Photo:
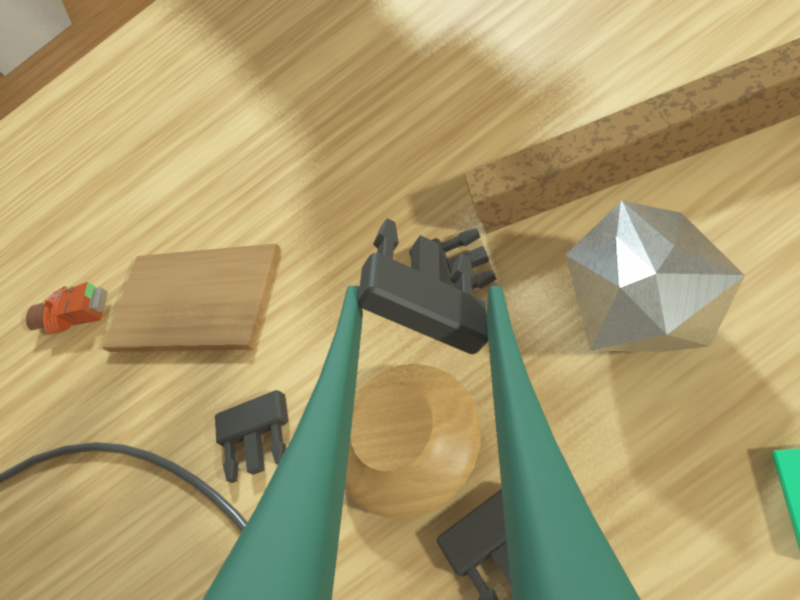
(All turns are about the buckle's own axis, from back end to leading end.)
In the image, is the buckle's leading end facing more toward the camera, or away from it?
Away

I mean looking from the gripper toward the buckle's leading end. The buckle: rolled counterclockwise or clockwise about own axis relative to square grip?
Clockwise
